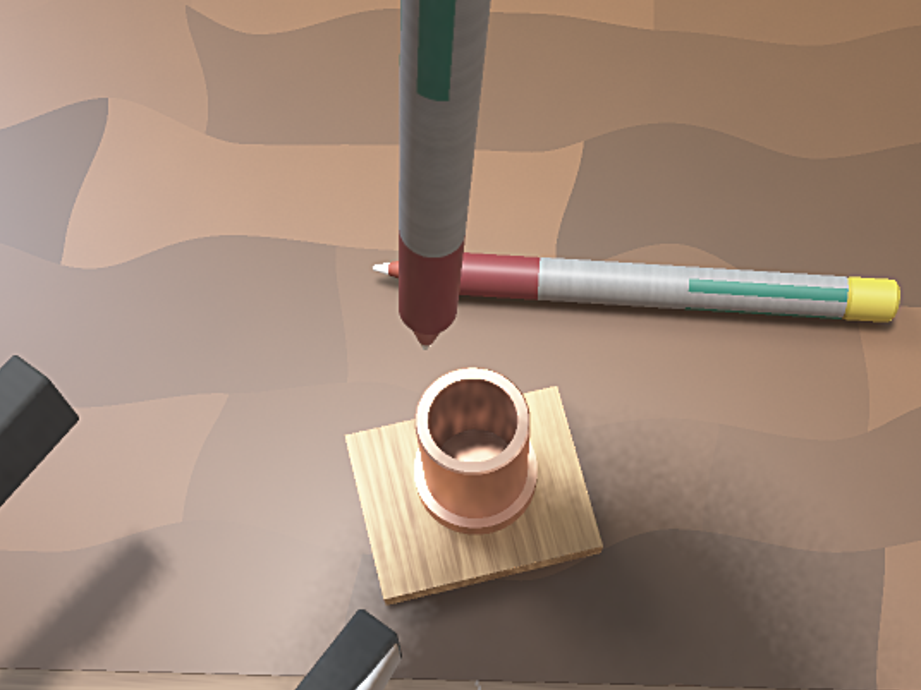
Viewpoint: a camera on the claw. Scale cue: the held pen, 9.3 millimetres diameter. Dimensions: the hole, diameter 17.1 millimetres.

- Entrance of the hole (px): (472, 419)
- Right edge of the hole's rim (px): (517, 415)
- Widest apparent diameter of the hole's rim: 90 px
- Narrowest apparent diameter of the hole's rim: 83 px
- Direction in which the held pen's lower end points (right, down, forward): [-0.10, 0.24, 0.96]
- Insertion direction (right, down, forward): [-0.01, 0.25, 0.97]
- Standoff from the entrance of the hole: 23.7 mm
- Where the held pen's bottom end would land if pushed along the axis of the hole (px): (433, 405)
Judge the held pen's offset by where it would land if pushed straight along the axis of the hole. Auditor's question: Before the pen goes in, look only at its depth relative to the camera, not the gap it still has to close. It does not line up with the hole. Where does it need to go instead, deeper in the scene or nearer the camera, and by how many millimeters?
Nearer the camera, 3.7 mm
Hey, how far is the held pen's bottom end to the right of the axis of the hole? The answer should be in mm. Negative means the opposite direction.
-7.0
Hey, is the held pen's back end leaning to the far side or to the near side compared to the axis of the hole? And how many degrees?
1° to the near side
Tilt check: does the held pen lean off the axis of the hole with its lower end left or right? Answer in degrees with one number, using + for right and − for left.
-5
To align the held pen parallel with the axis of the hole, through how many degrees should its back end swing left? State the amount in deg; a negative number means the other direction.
5
